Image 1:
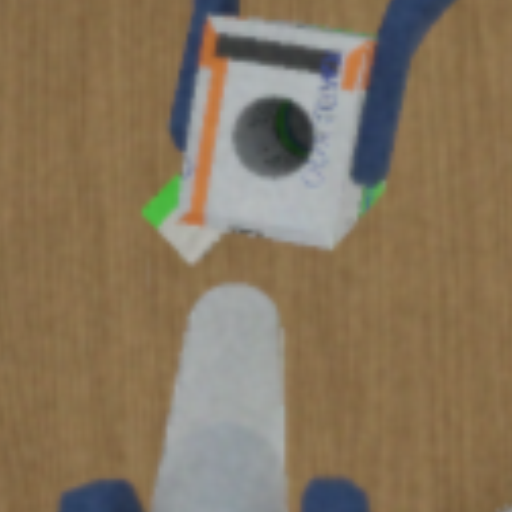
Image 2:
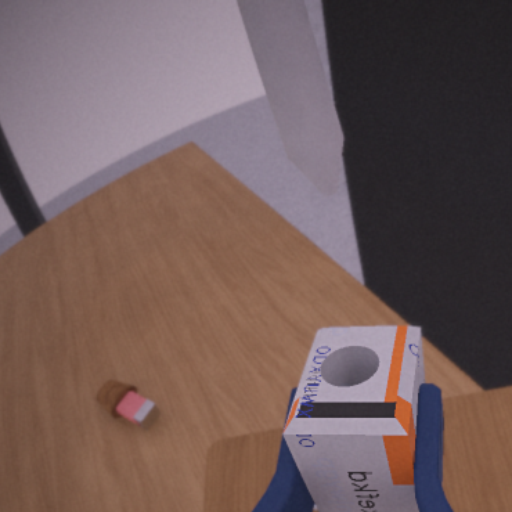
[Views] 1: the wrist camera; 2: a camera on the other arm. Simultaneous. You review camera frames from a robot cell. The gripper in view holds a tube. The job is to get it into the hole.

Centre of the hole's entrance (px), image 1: (273, 137)
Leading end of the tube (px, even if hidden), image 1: (236, 307)
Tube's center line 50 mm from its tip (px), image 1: (221, 491)
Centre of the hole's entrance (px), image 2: (349, 365)
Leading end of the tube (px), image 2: (330, 193)
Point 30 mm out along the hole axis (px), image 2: (314, 194)
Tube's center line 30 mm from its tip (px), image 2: (276, 21)
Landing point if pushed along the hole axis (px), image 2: (351, 309)
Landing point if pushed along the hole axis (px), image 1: (274, 271)
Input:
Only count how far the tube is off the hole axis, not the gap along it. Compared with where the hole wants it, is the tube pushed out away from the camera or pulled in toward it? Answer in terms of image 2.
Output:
Pushed out
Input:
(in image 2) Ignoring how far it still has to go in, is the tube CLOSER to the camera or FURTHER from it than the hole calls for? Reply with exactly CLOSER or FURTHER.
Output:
FURTHER
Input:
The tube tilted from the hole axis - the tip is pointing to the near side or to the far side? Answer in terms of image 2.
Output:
Near side
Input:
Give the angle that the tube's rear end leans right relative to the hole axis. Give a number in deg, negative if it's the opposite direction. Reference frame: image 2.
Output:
-9
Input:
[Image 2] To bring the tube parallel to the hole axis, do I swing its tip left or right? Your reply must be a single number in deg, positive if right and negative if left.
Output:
-9
